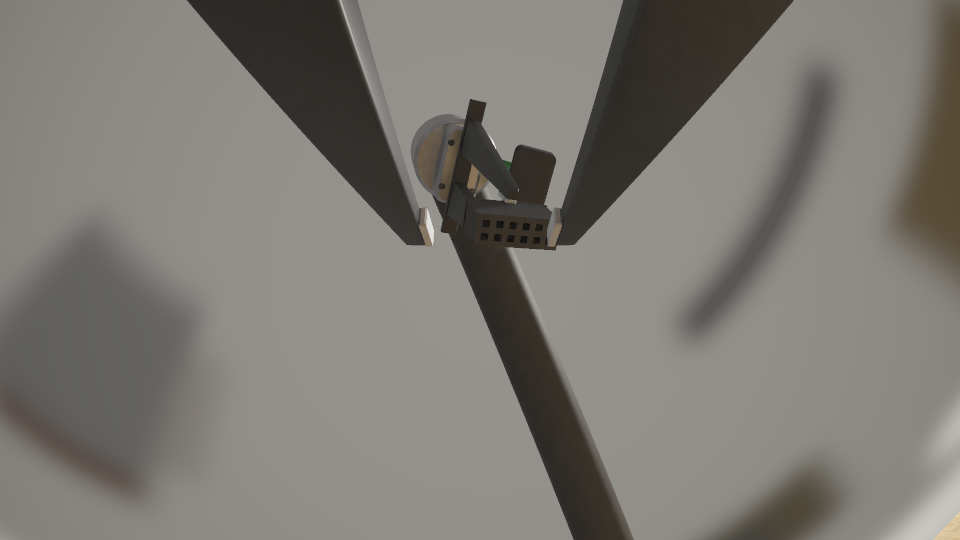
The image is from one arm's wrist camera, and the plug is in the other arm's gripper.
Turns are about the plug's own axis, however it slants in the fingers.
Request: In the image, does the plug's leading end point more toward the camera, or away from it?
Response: toward

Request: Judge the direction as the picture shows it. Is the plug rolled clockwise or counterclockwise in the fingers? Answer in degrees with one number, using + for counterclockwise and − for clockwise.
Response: 5

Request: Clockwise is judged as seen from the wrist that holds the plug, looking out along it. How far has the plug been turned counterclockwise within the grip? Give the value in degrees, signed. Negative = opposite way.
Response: -5
